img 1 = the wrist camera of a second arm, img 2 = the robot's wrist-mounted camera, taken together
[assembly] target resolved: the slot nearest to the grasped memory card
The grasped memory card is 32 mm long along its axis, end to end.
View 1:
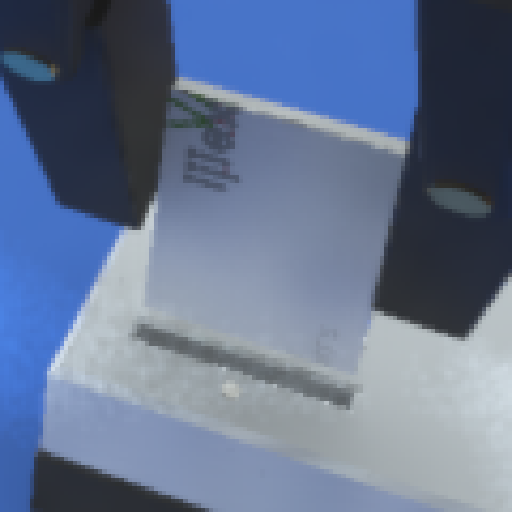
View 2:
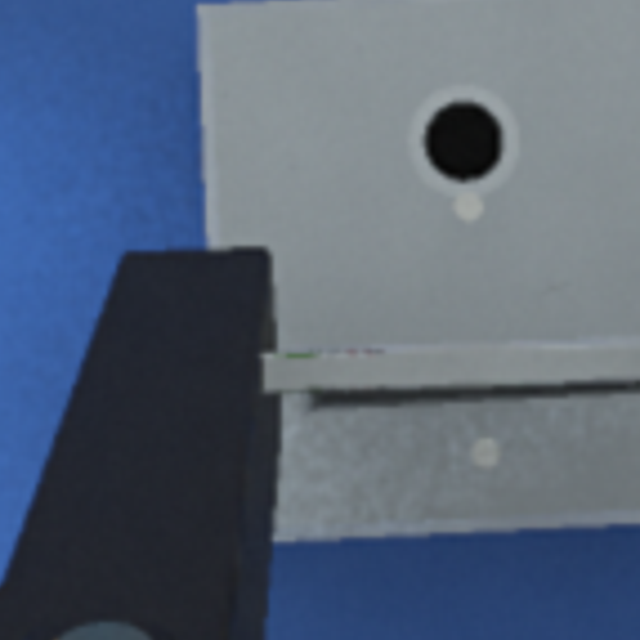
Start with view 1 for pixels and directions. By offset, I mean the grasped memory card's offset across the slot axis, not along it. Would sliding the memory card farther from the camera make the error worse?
Yes
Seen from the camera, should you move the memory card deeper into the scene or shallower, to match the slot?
Shallower
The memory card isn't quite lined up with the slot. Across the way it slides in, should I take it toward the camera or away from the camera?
toward
